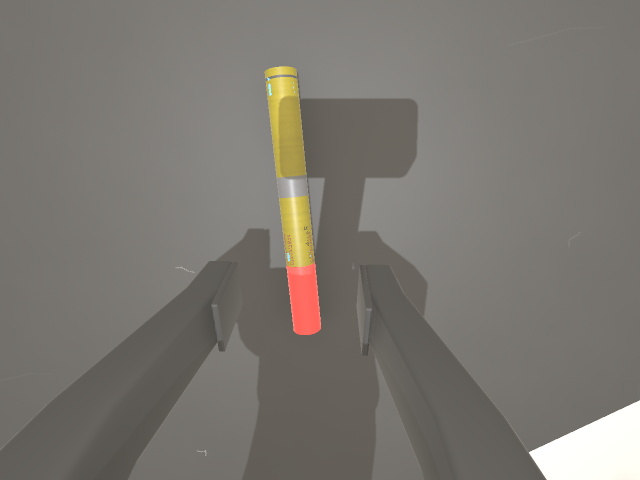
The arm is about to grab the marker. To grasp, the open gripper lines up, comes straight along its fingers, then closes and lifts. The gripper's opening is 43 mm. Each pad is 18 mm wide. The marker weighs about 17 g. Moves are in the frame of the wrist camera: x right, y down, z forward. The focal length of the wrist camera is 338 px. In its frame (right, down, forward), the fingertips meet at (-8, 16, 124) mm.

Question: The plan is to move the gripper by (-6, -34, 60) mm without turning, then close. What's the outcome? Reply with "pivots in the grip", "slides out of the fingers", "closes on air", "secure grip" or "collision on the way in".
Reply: secure grip
